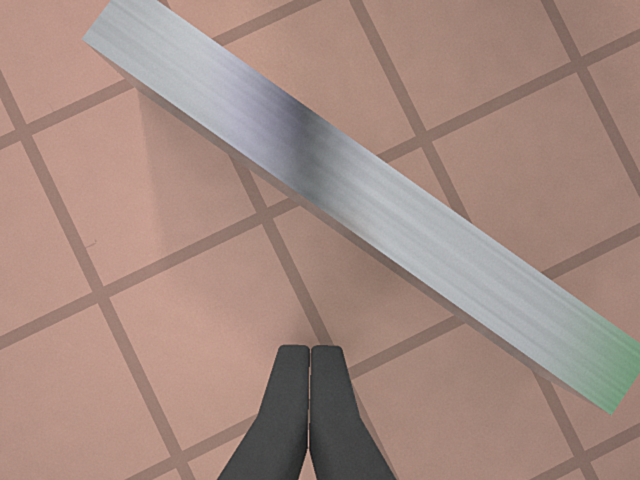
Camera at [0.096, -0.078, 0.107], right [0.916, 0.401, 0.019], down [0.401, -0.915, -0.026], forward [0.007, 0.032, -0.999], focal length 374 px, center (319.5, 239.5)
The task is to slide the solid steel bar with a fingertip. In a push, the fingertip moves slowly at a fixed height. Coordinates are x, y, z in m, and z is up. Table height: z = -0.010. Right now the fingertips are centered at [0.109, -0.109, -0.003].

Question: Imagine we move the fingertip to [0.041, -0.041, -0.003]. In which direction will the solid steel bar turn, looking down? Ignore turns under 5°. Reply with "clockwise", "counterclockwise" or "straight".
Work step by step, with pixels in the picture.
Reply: The push goes from [310, 363] to [191, 59].
In the picture, it goes mostly up.
The center of mass is at [360, 203]. Projected to the push's height, it's at [357, 206].
The push's line passes left of the center of mass.
Pushing up, left of the center of mass, turns it clockwise.
Answer: clockwise

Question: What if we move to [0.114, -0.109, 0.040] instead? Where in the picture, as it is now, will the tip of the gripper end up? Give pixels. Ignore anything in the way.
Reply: [333, 446]

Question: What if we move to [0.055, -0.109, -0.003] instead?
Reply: [140, 289]

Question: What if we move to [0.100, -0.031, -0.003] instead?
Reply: [389, 109]

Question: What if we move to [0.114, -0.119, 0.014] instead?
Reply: [313, 433]
